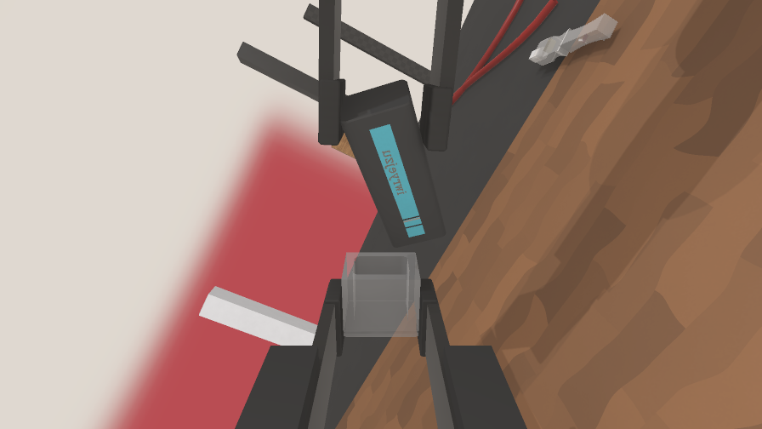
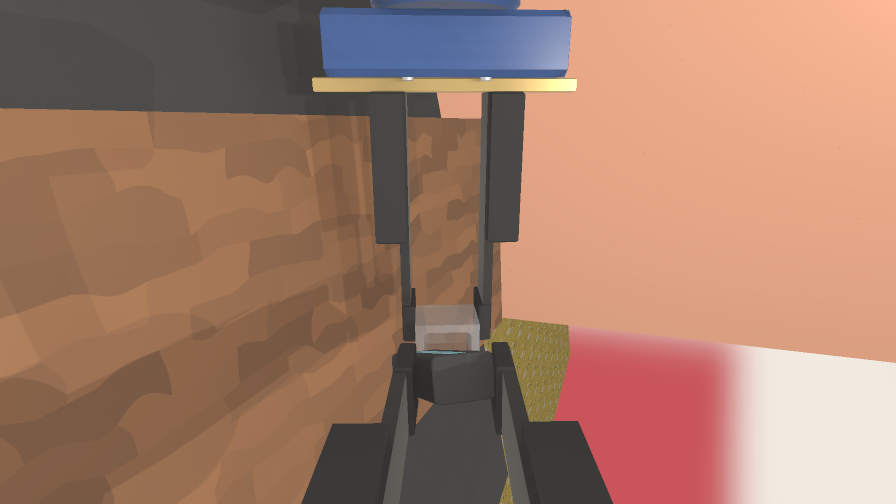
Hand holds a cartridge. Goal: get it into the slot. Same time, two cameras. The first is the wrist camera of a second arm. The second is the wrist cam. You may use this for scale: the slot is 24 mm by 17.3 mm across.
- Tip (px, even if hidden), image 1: [417, 228]
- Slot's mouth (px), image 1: [380, 264]
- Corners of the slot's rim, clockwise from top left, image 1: [354, 256], [407, 256], [409, 274], [352, 274]
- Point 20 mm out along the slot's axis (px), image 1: [380, 222]
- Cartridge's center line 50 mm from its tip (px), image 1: [385, 134]
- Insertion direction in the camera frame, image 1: [0.00, 0.94, 0.35]
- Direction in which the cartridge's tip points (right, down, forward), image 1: [0.28, 0.67, 0.69]
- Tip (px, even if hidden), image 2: [416, 369]
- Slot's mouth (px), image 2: [447, 348]
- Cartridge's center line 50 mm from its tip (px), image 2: [452, 375]
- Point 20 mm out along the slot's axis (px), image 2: [449, 368]
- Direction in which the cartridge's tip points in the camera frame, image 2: [-0.32, 0.18, 0.93]
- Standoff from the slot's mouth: 16 mm
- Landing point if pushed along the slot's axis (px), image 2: [416, 353]
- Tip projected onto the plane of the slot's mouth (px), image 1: [416, 262]

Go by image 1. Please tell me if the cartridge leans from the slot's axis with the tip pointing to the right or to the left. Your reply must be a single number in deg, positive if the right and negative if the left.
15

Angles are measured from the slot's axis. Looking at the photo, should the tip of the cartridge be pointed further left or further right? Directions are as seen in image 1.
It should be pointed further left.

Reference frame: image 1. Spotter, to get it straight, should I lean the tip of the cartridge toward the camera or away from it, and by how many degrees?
Toward the camera, 26°

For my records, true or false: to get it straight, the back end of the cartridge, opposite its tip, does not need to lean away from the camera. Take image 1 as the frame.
False

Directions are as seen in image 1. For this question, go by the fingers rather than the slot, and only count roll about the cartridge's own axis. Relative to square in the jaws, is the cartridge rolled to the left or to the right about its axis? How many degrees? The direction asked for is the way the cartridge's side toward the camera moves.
Right, 4 degrees

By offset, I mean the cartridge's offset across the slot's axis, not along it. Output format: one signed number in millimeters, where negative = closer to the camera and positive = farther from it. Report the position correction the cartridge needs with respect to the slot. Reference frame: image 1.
-3

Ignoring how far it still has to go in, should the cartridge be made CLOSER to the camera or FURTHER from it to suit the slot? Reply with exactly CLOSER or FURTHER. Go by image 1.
CLOSER
